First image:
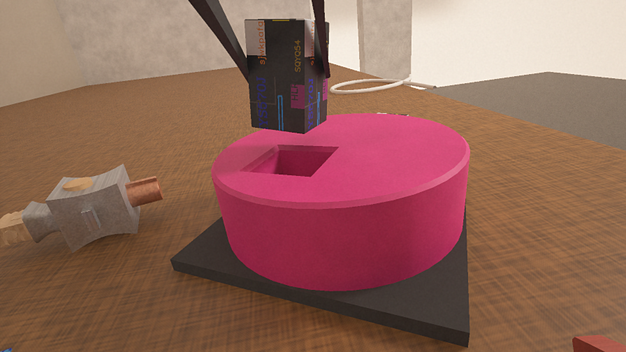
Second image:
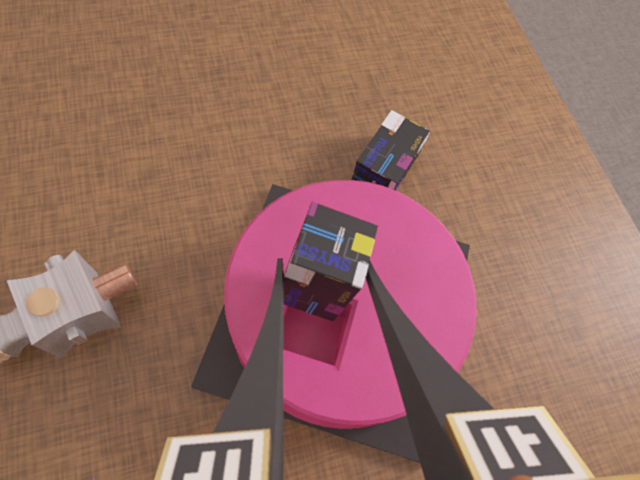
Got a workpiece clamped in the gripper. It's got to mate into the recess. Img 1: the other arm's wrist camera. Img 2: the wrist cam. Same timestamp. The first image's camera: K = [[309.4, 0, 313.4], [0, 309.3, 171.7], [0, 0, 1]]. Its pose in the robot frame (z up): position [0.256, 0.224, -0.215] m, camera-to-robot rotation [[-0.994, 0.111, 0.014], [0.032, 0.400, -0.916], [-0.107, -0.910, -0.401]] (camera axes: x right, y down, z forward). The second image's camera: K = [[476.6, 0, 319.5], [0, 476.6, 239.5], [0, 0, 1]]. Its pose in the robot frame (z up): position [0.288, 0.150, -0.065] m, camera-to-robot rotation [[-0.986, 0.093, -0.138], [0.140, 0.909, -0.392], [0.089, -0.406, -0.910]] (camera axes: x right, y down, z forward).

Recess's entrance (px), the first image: (291, 158)
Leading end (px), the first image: (290, 123)
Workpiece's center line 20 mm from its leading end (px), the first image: (289, 76)
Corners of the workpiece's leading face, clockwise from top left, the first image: (251, 127), (279, 115), (326, 120), (304, 134)
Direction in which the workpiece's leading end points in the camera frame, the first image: [-0.01, 0.92, 0.40]
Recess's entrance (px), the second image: (313, 323)
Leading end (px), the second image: (312, 284)
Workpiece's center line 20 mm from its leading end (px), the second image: (322, 266)
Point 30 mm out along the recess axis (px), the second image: (319, 302)
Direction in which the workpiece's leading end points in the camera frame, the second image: [-0.21, 0.42, 0.89]
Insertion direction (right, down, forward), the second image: [-0.09, 0.41, 0.91]
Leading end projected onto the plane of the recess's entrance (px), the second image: (310, 292)
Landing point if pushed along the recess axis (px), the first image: (294, 147)
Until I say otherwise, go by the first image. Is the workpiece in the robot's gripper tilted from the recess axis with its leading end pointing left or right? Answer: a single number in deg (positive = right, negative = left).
-7
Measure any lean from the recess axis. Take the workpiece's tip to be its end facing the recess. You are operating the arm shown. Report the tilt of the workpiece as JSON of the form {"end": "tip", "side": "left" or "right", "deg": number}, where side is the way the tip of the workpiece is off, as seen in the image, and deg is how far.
{"end": "tip", "side": "left", "deg": 7}
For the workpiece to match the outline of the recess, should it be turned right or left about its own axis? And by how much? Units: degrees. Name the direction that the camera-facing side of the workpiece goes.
0°
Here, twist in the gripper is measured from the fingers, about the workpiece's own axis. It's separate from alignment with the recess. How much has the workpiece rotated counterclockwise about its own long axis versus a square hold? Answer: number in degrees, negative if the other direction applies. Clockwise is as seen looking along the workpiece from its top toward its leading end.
-21
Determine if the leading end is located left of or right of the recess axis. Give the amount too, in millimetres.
1.8 mm right
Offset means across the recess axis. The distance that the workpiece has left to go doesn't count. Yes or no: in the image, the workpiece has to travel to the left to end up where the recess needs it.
Yes
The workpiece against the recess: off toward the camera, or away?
away
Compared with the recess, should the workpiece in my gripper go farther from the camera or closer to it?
It should go closer to the camera.
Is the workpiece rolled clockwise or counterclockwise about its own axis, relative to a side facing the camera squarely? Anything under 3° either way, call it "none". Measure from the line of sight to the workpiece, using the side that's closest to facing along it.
Clockwise
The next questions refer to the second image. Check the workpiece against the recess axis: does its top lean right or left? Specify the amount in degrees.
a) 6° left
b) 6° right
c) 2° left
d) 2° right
b
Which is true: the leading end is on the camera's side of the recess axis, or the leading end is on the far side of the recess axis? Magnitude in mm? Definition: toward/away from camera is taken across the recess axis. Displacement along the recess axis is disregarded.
12.6 mm to the far side
